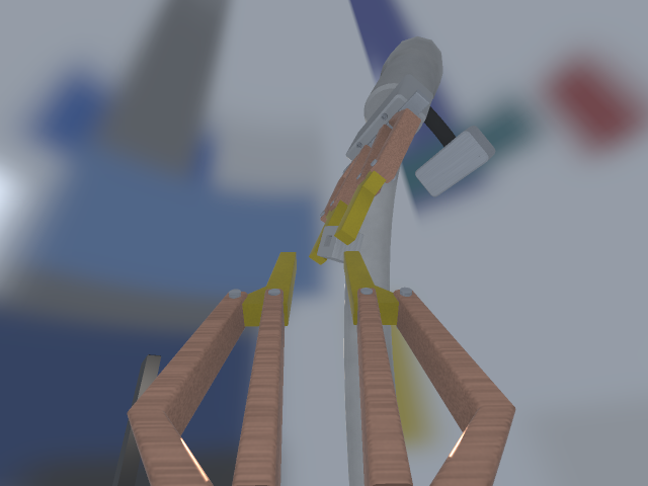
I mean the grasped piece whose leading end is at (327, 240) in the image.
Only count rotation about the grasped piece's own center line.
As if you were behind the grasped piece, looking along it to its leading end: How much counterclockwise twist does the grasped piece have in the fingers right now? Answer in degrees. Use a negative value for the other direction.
25
